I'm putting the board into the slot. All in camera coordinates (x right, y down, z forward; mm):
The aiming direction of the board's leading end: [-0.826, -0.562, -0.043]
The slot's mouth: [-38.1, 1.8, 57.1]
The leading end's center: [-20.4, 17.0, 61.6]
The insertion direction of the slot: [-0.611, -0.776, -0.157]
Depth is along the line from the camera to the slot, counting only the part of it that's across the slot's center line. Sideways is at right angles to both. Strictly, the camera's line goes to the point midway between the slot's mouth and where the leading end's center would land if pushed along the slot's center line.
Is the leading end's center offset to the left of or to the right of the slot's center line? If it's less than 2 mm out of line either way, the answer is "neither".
Right

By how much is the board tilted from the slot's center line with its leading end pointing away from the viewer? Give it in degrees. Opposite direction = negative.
+13.4

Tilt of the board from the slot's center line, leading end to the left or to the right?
Left
